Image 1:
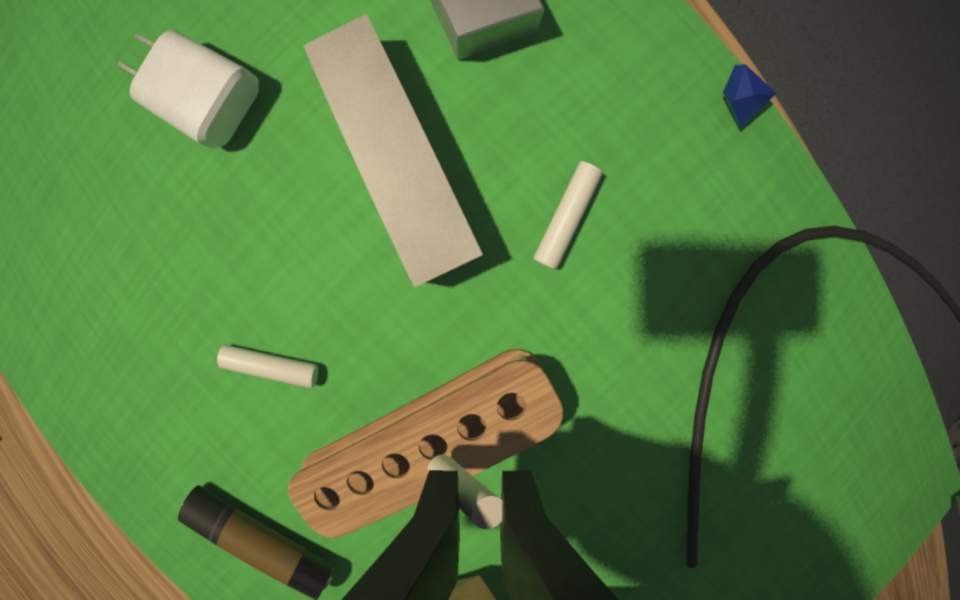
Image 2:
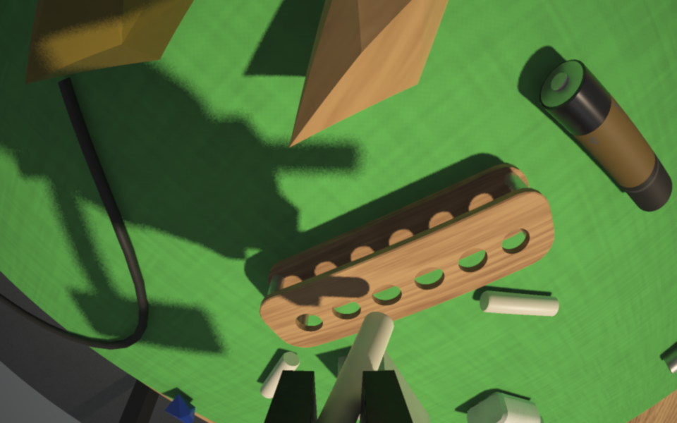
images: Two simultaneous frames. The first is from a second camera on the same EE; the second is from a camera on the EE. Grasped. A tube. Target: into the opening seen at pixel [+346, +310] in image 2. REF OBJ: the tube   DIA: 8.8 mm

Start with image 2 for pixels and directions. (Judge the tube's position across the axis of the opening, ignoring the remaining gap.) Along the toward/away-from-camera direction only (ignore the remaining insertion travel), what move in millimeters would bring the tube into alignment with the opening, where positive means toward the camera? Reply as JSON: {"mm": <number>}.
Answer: {"mm": -8.0}
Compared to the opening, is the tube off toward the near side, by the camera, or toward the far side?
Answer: Toward the near side, 8.0 mm.
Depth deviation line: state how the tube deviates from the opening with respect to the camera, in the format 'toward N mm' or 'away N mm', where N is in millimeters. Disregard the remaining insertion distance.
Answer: toward 8.0 mm
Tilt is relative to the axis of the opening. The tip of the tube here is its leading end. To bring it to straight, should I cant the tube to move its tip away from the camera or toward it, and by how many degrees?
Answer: Tip away from the camera, 5°
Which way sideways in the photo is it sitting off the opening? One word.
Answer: right
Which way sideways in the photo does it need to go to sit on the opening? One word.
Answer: left
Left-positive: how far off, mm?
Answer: -10.2 mm
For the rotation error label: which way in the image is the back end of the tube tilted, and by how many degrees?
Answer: Left, 21°
